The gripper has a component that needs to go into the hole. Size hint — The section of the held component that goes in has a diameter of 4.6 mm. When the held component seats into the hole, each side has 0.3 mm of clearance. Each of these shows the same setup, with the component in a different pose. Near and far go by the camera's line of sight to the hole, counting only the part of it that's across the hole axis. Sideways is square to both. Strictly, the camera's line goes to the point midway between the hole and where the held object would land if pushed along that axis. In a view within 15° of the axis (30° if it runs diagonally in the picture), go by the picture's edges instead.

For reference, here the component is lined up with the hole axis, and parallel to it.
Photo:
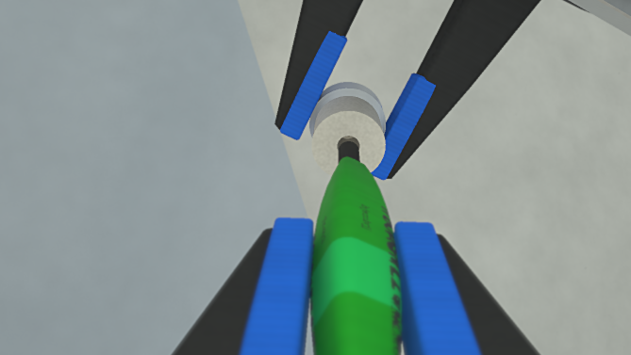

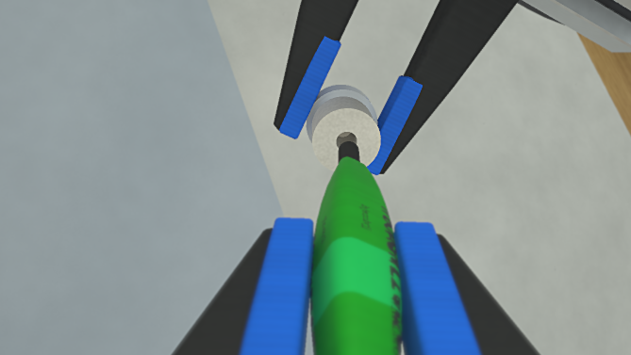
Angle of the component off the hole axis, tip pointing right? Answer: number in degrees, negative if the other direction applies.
5
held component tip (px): [348, 150]
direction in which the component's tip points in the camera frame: [0.02, -0.38, 0.92]
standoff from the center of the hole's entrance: 10.1 mm

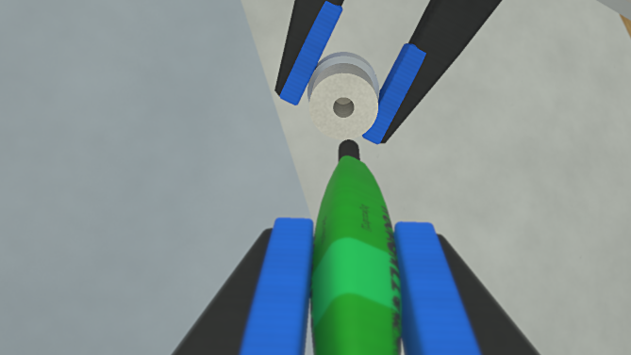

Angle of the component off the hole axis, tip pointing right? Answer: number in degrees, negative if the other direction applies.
0
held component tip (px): [348, 148]
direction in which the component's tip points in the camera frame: [0.02, -0.39, 0.92]
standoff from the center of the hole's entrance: 12.6 mm

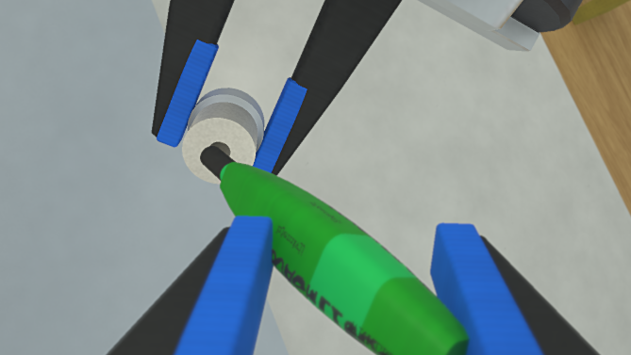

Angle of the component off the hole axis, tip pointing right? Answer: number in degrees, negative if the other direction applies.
-29
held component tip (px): [210, 155]
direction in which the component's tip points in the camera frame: [-0.60, -0.35, 0.72]
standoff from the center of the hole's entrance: 12.4 mm

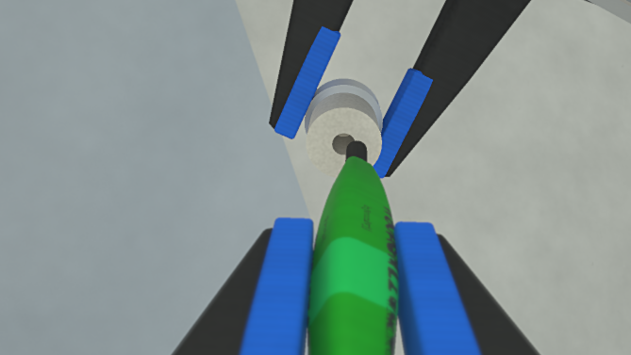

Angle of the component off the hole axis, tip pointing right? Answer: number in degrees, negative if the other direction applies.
2
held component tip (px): [356, 149]
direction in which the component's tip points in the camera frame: [0.06, -0.39, 0.92]
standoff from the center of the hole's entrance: 0.2 mm
